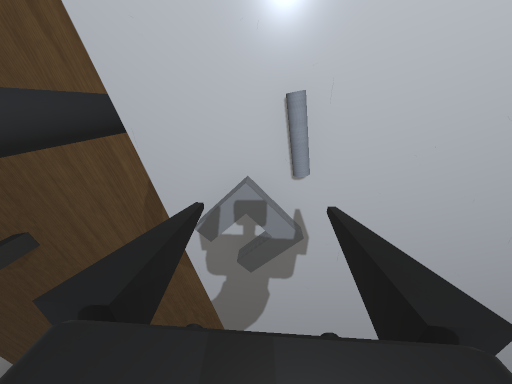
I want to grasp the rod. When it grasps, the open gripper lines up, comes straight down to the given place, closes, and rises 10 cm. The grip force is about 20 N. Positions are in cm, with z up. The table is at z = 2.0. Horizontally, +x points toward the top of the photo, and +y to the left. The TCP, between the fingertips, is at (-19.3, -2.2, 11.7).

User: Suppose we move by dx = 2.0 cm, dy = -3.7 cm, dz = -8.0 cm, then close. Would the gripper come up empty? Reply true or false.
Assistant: true

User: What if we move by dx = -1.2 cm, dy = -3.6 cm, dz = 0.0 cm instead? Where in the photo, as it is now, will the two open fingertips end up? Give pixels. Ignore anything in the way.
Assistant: (252, 220) and (374, 224)

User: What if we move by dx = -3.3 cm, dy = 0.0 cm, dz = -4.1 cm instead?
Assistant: (220, 213) and (309, 216)

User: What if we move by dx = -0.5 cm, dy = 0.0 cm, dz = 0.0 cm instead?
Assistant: (204, 210) and (325, 215)
